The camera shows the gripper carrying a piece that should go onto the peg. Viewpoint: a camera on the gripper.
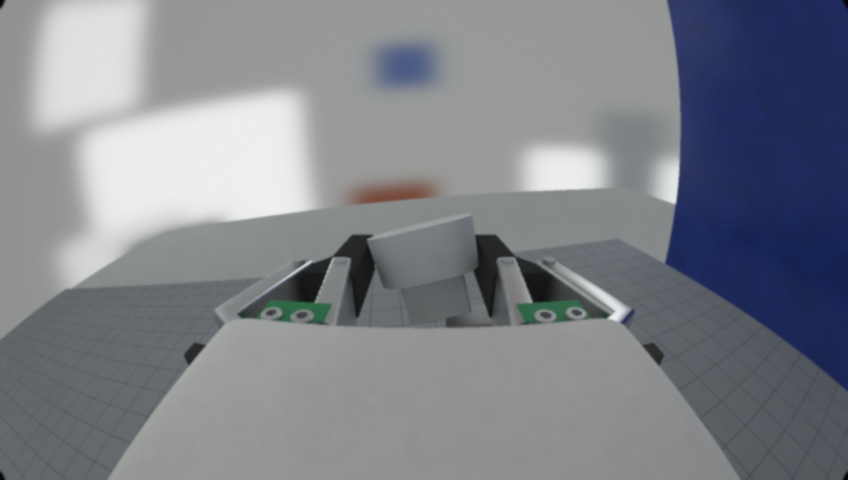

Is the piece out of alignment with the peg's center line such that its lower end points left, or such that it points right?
right
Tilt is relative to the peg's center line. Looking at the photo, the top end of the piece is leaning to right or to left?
left
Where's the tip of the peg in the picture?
[469, 314]
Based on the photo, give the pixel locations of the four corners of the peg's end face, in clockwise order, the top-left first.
[444, 307], [489, 303], [496, 322], [446, 326]
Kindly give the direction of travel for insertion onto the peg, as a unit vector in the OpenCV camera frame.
[0.06, 0.94, 0.33]
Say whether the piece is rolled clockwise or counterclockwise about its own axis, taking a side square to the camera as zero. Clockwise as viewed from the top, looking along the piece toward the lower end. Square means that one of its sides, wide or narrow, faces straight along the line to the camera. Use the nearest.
clockwise
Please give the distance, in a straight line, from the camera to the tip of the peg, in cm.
13.6 cm
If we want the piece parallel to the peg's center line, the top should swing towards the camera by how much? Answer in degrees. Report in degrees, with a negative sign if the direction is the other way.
12
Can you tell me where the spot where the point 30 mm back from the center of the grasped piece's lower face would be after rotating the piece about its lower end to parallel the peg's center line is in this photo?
[437, 246]
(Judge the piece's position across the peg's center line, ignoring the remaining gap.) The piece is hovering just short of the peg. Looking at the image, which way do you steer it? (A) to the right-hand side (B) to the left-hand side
A
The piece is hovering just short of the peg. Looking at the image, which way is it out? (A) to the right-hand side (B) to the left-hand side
B
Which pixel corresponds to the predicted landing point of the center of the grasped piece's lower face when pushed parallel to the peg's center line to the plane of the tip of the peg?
[440, 319]
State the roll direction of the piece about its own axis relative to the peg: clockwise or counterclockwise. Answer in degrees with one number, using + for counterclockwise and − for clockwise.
0
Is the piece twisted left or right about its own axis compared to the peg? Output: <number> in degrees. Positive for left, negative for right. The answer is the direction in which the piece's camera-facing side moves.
0
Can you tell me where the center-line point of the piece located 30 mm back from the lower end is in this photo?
[424, 244]
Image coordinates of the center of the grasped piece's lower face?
[440, 311]
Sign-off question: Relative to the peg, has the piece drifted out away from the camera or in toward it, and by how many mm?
In toward the camera, 3.0 mm
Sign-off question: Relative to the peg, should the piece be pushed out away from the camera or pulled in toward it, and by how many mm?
Out away from the camera, 3.0 mm
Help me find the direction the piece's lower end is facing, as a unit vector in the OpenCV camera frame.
[0.23, 0.97, 0.11]
